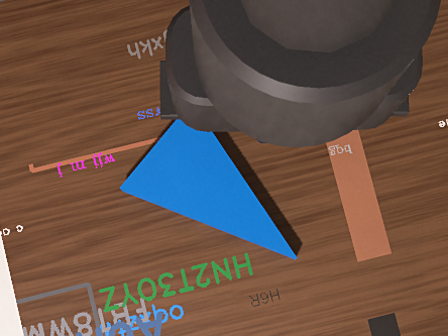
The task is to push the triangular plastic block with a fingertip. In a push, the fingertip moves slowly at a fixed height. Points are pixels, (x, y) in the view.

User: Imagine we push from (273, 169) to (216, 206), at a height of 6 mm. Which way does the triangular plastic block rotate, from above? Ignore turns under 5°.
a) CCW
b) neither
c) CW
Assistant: c

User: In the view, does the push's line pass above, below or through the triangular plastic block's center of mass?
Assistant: Below it

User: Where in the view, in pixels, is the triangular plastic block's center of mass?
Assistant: (202, 183)
